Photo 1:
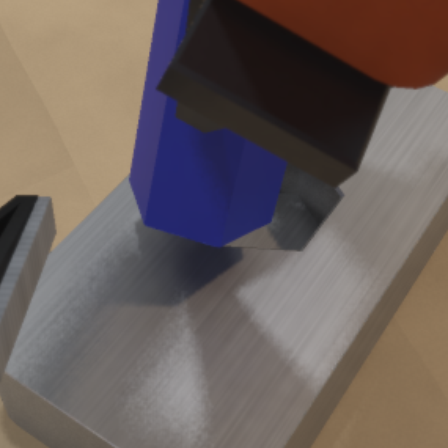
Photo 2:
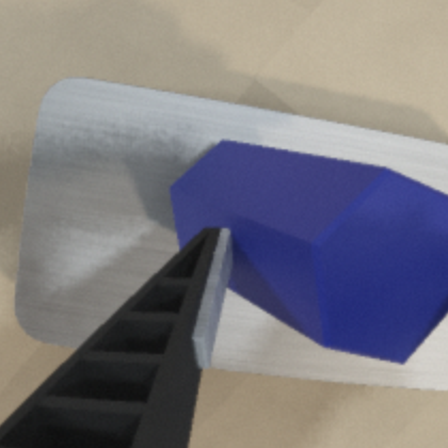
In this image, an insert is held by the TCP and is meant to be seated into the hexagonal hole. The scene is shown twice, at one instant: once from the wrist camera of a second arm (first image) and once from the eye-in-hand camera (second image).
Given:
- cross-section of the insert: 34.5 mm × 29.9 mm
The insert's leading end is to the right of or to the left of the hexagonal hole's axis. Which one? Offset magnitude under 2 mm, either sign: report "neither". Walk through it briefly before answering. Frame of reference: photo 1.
Tip at [199, 204], hexagonal hole at [262, 190]
Gap along the axis ≈ 11.2 mm
Pushed straight in, it lands at [199, 233]
Its miss has a component of 61.6 px to the left
Scale that way ≈ 4.07 px/mm
Offset = 61.6 / 4.07 = 15.1 mm
=> Left
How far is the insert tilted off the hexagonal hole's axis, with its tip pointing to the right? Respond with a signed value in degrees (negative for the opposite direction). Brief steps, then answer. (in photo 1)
Tip at [199, 204]
10 mm back along its center line: [206, 168]
If it were straight, that would be at [198, 176]
The difference has a component of 7.9 px to the right
At about 4.47 px/mm, that's 7.9 / 4.47 = 1.8 mm
Its rear end leans asin(1.8 / 10) = 10° that way, so its tip points to the left
=> -10
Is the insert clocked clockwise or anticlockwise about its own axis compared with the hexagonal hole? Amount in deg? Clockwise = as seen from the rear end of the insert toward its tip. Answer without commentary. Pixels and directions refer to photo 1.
Clockwise, 11°
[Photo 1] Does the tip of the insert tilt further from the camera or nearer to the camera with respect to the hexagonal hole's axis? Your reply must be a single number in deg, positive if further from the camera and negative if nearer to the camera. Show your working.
If it were straight, the insert would be seen about 39° from end-on
It's seen about 56° from end-on
Its rear end leans 56 - 39 = 17° further from the camera, so its tip points nearer to the camera
=> -17
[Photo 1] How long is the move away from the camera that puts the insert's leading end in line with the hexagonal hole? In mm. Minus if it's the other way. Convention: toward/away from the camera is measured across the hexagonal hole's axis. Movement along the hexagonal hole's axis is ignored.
+13.7
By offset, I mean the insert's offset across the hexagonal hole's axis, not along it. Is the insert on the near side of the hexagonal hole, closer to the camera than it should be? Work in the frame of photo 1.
Yes
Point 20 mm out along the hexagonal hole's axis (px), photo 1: [265, 136]
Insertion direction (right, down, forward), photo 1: [-0.05, 0.67, 0.74]
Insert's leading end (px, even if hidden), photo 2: [230, 208]
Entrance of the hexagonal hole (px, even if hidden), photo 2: [298, 234]
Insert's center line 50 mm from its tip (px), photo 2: [343, 251]
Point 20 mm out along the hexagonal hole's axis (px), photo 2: [312, 248]
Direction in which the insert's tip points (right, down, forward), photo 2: [-0.54, -0.14, 0.83]
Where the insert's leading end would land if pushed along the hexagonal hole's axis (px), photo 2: [227, 203]
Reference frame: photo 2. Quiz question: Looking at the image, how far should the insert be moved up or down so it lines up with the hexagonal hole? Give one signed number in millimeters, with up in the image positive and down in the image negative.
-8.7 mm
